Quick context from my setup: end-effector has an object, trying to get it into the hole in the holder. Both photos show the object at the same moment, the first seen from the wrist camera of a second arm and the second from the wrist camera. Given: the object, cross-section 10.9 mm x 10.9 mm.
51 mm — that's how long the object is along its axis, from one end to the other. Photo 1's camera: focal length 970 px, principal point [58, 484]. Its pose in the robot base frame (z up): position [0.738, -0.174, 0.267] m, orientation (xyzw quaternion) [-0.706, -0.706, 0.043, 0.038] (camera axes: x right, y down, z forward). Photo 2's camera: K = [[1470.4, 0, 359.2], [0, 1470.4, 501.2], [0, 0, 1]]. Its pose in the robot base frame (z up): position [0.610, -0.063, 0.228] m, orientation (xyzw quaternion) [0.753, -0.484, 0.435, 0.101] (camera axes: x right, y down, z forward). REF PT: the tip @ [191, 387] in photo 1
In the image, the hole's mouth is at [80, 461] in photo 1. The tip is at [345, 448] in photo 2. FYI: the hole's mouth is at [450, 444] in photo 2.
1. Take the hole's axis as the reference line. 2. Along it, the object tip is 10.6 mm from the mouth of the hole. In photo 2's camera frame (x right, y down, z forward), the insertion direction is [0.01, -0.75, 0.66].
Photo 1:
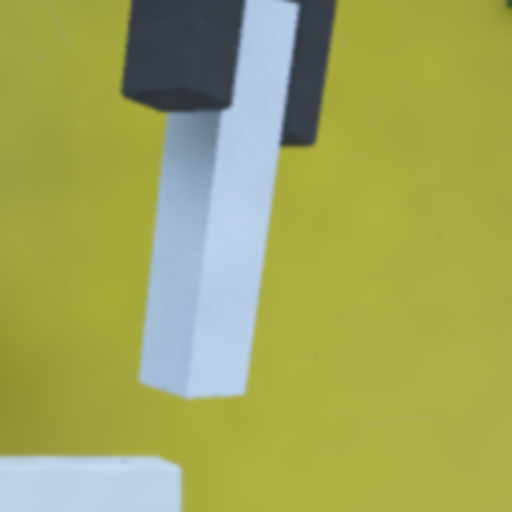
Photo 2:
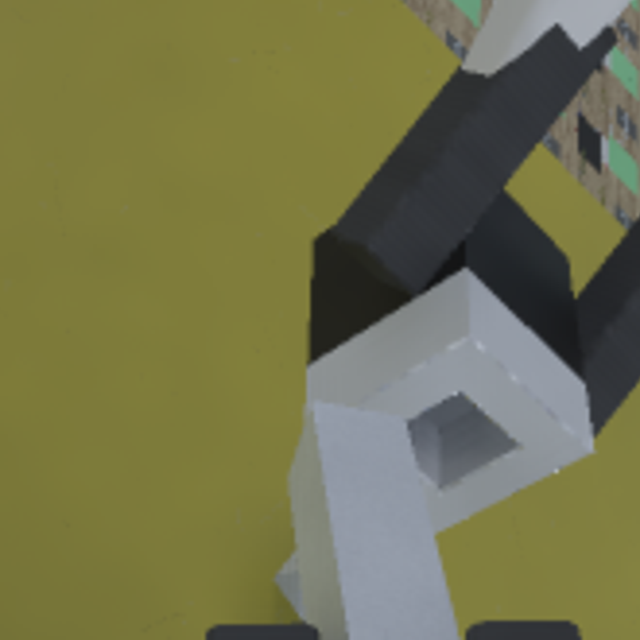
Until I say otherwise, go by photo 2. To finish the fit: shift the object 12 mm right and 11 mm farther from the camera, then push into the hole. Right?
No. Swing the object's tail end 7° left and 12° farther from the camera, pivoting on its tip. Turn it 33° clockwise, as seen from its tail end. Then make that move, and push it straight in.
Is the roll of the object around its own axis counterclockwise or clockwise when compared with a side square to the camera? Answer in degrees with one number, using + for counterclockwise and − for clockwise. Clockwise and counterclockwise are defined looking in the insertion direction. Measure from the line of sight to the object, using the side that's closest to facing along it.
-24
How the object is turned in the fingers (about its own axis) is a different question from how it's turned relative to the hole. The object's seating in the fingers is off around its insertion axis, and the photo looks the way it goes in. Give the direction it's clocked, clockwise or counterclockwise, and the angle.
clockwise, 16°
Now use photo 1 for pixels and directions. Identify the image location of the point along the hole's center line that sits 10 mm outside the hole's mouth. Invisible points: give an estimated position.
[80, 391]
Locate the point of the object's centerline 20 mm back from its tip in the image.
[208, 247]
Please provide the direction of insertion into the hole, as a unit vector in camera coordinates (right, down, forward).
[0.00, 1.00, 0.08]
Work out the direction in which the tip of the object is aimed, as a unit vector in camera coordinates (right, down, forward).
[-0.08, 0.95, 0.30]
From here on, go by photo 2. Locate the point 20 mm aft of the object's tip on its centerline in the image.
[365, 557]
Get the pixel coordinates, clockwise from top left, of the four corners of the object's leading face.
[311, 400], [404, 416], [378, 493], [287, 478]
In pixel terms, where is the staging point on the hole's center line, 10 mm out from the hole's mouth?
[452, 505]
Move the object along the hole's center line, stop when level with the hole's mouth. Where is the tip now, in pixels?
[347, 383]
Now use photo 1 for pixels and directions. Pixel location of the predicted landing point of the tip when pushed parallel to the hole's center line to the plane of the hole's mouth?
[190, 460]
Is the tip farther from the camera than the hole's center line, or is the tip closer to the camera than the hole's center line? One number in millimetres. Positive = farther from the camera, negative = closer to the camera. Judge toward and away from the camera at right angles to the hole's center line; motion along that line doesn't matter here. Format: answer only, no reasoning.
4
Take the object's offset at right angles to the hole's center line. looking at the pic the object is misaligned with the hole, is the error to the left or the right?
to the right
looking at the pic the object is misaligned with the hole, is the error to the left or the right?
to the right
